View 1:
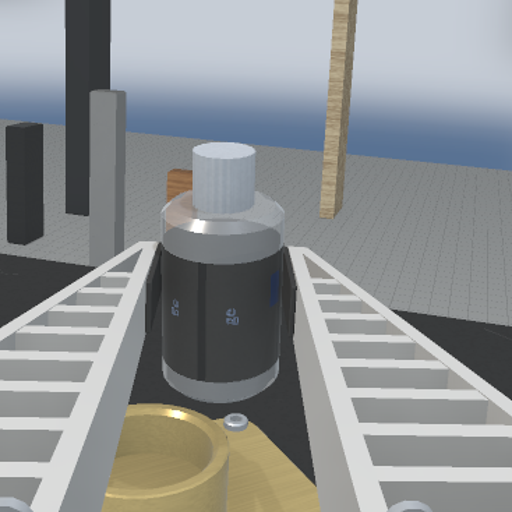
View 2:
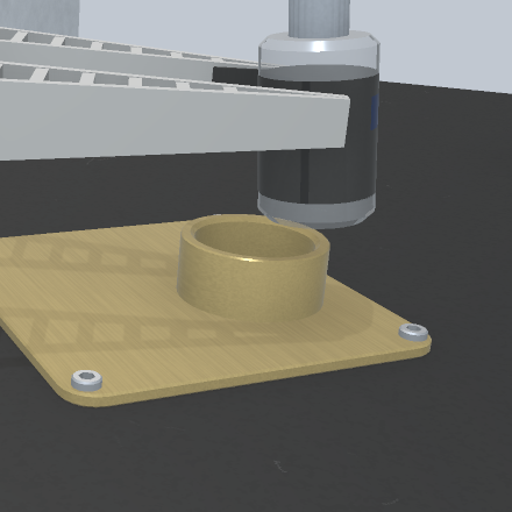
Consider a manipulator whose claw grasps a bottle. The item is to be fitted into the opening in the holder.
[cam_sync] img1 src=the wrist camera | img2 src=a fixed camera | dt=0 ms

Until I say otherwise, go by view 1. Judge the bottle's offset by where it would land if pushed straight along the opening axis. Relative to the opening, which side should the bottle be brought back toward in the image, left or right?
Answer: Left
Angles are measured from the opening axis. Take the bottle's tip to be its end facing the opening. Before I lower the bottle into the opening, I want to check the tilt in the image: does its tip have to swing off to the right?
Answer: No
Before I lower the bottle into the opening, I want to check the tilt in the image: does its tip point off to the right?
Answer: Yes
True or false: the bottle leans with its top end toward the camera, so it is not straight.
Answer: True
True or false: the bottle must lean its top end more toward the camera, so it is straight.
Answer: False
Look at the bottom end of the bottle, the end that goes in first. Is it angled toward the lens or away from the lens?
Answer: away
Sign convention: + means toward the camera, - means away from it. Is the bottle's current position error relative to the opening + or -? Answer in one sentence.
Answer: The error is -.
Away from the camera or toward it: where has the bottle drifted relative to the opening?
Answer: Away from it
